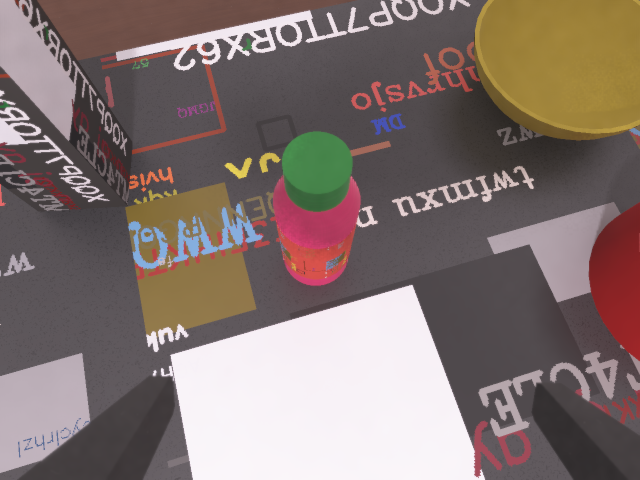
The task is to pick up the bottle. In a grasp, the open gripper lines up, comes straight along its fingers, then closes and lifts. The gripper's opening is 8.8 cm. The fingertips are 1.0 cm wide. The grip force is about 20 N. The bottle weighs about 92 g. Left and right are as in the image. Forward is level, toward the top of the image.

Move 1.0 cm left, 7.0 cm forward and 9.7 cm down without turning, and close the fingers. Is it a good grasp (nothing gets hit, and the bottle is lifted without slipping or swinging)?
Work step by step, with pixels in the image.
Open fingertips: (224, 250) and (402, 253)
Their height above the table: 6.0 cm
Way in: clear.
The fingers overlap it by 1.0 cm from their tips.
They meet a corner or a slope.
That's too steep for friction to hold.
Answer: No.
